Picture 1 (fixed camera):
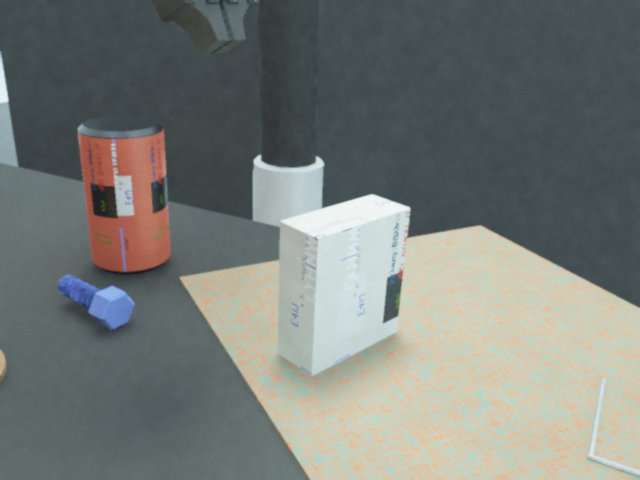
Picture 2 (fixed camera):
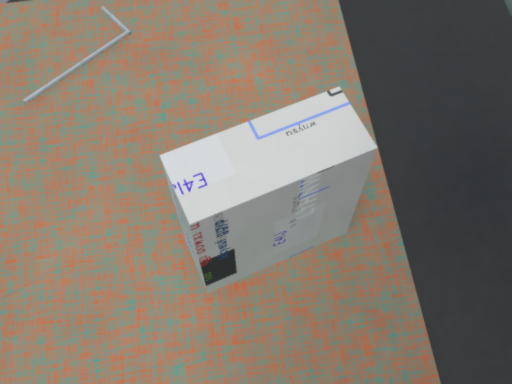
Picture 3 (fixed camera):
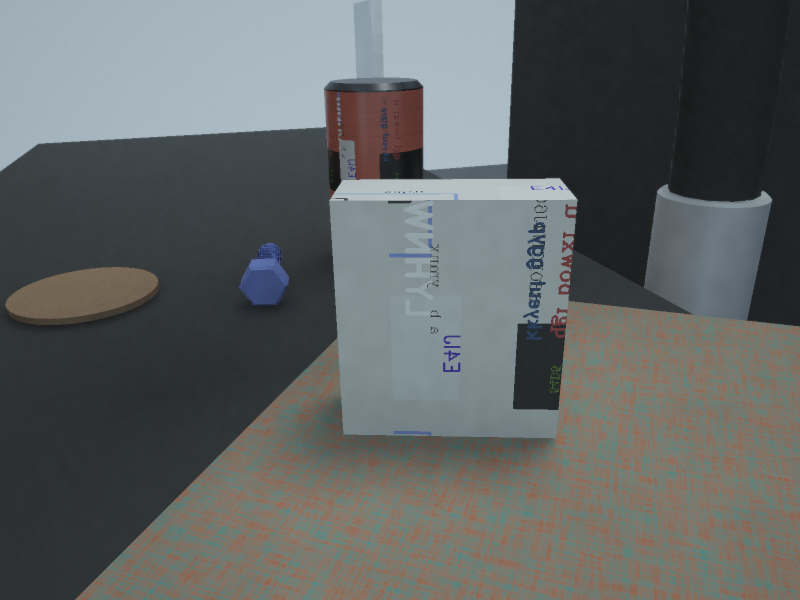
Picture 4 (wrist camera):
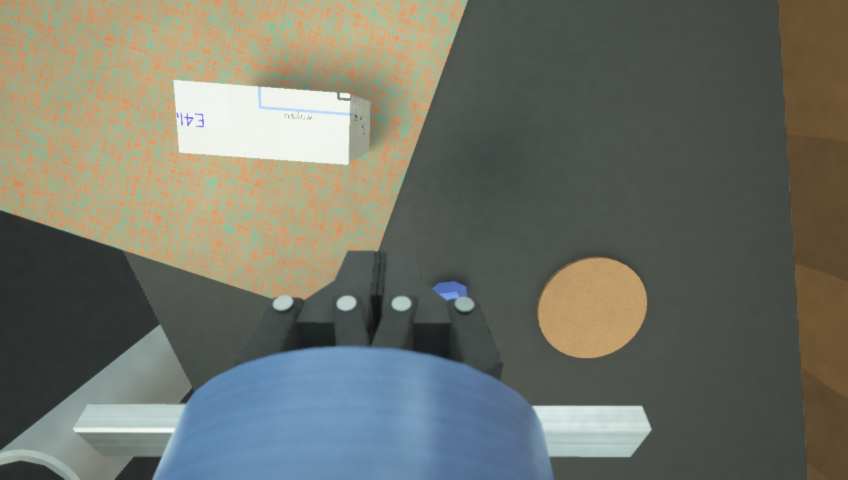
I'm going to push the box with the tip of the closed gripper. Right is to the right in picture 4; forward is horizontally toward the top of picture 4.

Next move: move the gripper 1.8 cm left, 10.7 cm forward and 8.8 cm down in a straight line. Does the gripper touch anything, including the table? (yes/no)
no
